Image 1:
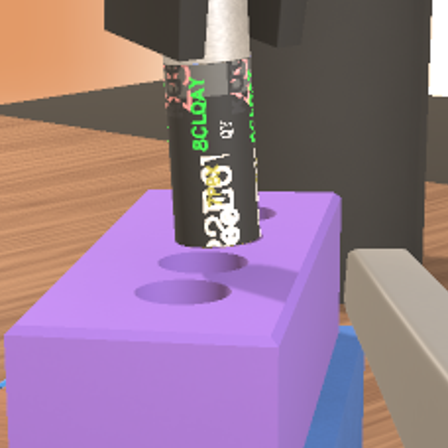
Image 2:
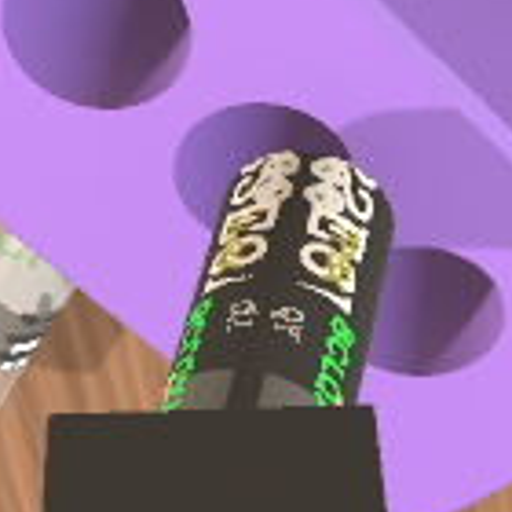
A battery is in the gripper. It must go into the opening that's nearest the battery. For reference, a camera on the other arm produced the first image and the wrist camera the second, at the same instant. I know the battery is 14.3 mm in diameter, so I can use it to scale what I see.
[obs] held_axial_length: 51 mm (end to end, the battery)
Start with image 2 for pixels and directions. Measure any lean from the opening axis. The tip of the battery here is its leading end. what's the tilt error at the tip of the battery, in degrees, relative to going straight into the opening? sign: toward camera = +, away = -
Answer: +2°
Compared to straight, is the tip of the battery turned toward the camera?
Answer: Yes
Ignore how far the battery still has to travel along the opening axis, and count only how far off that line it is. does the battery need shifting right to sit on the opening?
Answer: no
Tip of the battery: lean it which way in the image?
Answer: Left
